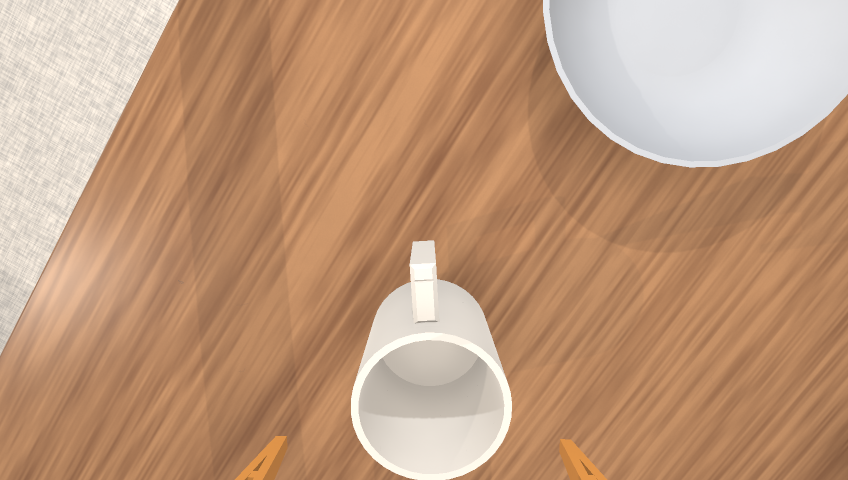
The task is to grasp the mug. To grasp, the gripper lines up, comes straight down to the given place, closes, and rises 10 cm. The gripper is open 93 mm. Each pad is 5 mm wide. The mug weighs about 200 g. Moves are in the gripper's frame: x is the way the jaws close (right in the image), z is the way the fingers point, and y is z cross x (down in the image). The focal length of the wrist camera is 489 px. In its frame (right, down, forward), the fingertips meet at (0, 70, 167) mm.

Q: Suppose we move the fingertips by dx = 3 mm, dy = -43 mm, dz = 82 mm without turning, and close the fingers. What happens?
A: It's held firmly, and lifts cleanly.

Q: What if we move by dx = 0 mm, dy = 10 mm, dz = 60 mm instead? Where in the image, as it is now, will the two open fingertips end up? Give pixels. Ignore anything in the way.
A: (324, 384) and (523, 386)

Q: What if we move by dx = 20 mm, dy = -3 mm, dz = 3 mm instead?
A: (347, 429) and (615, 432)
